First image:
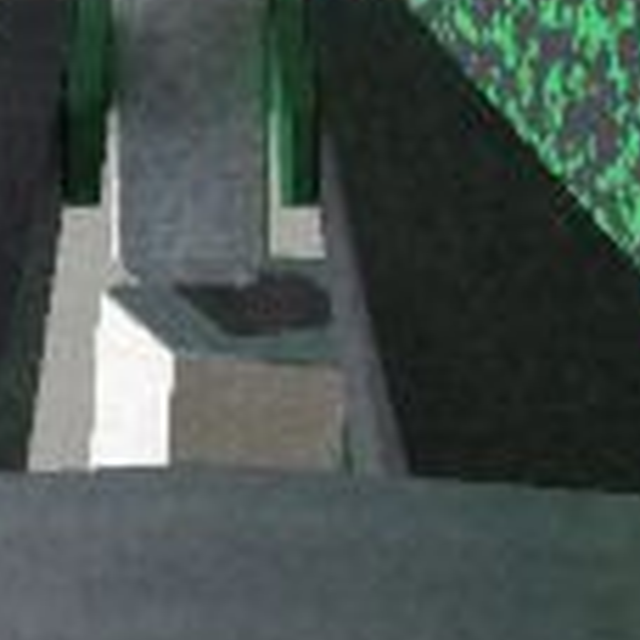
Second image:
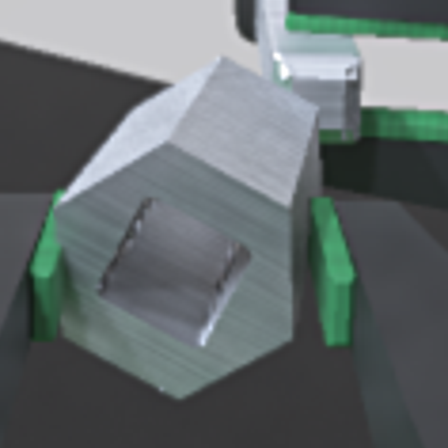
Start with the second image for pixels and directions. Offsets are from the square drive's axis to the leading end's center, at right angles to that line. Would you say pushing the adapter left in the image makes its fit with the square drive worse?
Yes
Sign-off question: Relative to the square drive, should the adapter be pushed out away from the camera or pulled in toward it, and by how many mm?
In toward the camera, 3 mm
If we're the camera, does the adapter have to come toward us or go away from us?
toward us
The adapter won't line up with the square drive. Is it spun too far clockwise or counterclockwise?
It's spun 26° too far clockwise.
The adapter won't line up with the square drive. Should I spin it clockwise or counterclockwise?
Spin it 26° counterclockwise.
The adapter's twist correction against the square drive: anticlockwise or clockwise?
The twist correction is anticlockwise.
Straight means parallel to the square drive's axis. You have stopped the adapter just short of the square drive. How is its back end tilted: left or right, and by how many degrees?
Left, 7°
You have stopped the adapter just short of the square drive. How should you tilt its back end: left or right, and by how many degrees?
Right, 7°
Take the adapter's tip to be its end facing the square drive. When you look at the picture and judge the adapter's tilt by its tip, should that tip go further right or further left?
The tip should go further left.
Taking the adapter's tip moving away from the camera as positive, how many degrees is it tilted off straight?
5°
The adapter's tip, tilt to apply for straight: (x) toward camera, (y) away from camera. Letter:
x
